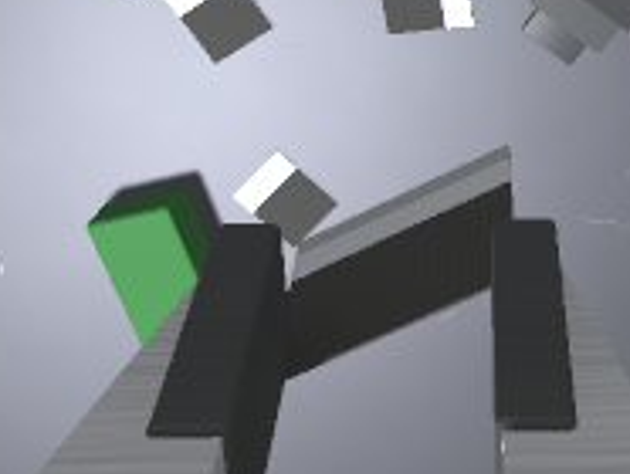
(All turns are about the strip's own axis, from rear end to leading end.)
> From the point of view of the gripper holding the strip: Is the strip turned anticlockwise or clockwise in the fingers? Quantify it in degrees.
anticlockwise, 26°
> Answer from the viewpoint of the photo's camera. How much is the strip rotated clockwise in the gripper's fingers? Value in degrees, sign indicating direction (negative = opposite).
-26
